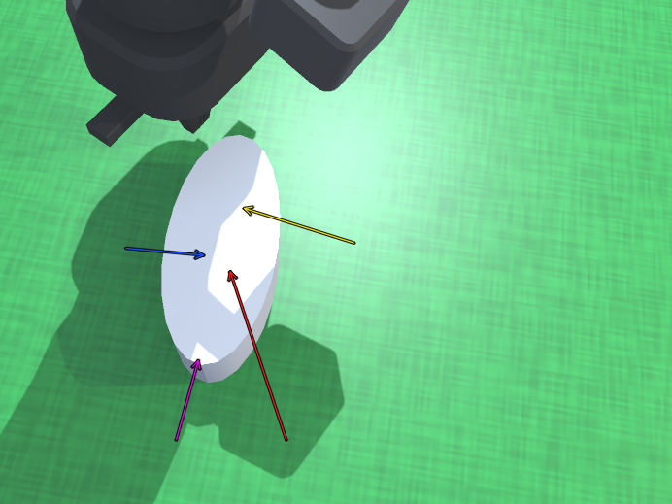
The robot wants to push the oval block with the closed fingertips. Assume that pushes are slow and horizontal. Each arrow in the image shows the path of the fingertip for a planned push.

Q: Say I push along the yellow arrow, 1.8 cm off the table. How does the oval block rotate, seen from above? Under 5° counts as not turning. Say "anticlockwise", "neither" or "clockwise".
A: anticlockwise
